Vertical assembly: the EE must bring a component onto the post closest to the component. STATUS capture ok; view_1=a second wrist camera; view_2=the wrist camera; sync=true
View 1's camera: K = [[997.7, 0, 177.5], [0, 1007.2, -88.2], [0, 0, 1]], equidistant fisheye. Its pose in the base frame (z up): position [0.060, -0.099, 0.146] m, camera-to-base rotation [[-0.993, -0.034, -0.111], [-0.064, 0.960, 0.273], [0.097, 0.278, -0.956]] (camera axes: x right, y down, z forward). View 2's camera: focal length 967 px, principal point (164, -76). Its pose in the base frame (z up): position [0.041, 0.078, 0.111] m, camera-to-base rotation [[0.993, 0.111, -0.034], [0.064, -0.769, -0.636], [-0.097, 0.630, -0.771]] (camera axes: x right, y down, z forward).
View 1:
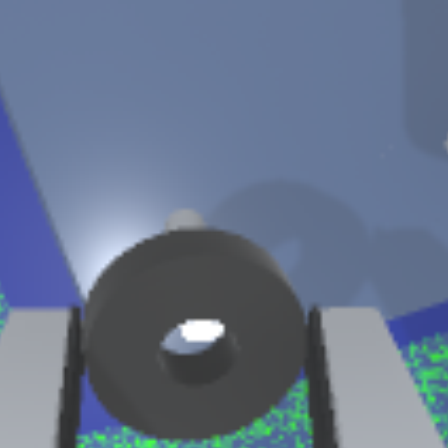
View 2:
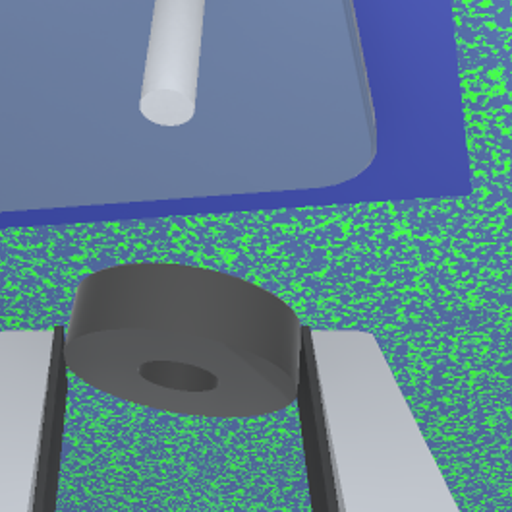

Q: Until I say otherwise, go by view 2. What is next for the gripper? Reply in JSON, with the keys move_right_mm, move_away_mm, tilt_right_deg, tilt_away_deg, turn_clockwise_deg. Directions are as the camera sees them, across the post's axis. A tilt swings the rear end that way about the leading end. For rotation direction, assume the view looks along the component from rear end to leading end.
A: {"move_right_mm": -4.6, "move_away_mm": -14.3, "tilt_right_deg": 3, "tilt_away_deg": -8, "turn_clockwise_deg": 0}

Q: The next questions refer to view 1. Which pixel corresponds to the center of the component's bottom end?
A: (188, 322)

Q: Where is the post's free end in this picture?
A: (203, 325)

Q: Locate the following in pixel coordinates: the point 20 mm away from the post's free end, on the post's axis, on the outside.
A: (222, 425)

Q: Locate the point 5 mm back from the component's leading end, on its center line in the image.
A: (195, 344)

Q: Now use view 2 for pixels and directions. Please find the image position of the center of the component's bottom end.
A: (187, 312)

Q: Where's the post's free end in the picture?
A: (167, 107)

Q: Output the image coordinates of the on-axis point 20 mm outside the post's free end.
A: (147, 264)

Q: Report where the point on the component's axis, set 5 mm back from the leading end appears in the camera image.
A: (180, 358)

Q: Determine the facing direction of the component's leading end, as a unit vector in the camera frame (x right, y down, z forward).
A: [0.15, -0.73, 0.67]

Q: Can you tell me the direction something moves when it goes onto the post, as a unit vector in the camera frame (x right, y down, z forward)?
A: [0.10, -0.63, 0.77]

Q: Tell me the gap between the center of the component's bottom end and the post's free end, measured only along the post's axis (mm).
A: 16.6

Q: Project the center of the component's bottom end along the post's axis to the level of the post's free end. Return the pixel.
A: (197, 186)

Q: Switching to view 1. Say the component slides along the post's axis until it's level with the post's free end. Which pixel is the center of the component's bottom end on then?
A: (175, 242)

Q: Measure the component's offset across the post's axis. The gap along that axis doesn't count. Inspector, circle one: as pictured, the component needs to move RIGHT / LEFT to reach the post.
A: Right
